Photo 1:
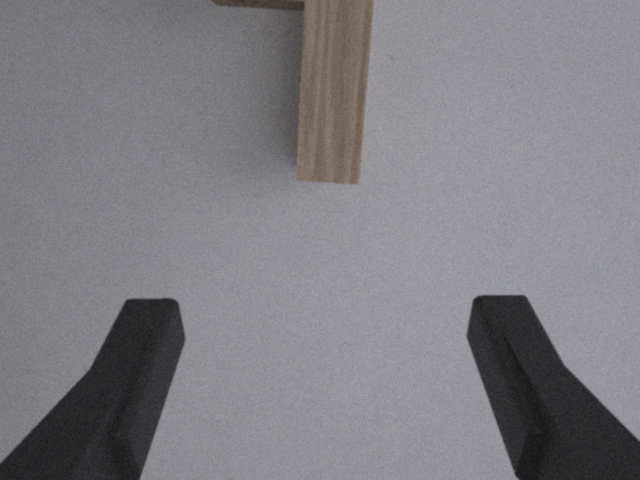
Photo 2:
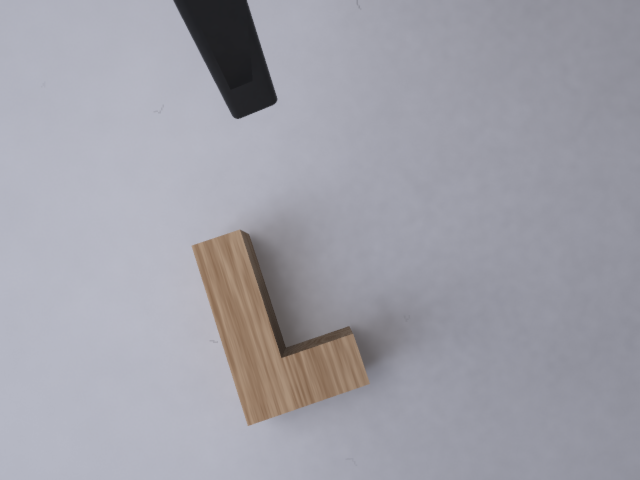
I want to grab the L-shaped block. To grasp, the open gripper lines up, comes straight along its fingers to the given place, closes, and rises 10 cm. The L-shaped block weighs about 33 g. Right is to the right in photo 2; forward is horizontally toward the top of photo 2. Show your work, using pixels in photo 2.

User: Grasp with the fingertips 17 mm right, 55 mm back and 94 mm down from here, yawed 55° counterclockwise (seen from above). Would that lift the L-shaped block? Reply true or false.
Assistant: Open fingertips: (235, 393) and (263, 264)
Their height above the table: 8 mm
Way in: a finger hits the L-shaped block at (241, 237).
Answer: false
